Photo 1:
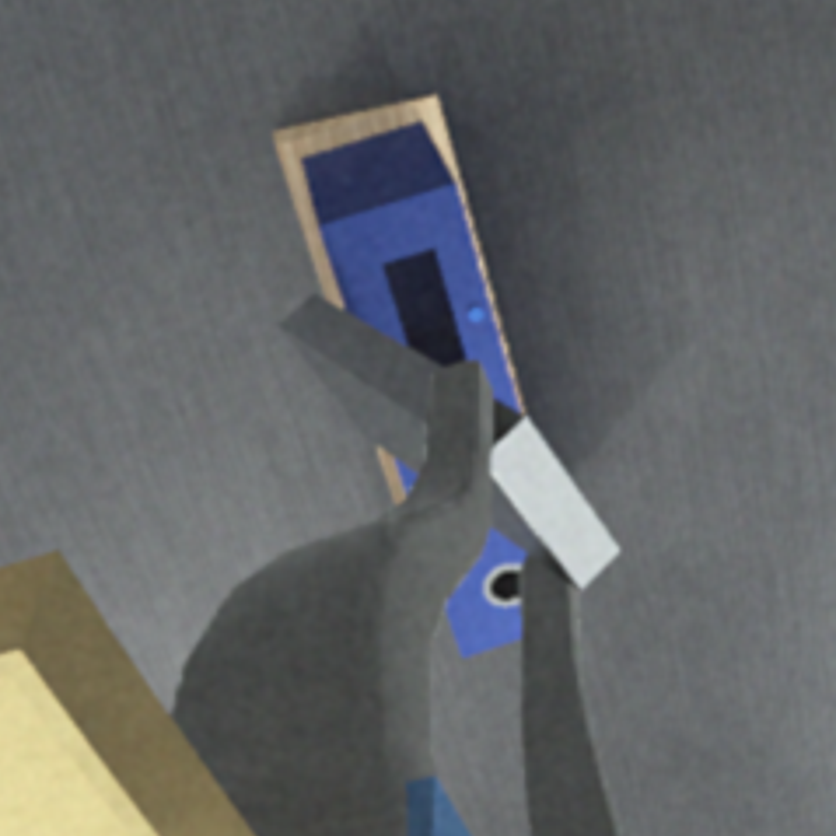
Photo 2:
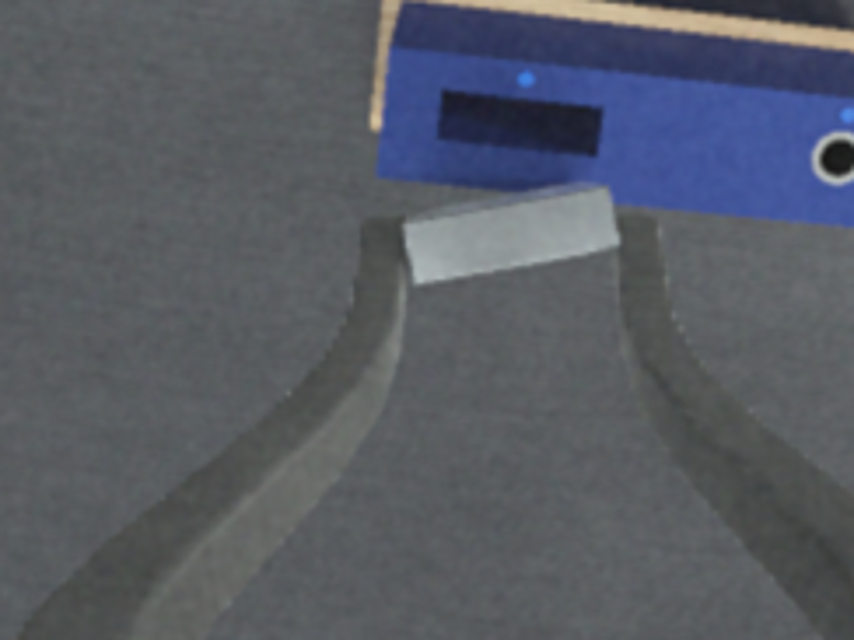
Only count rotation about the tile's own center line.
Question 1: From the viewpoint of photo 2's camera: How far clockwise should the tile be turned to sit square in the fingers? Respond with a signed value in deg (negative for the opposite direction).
10.3
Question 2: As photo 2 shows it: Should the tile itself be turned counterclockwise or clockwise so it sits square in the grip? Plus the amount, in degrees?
clockwise, 10.3°
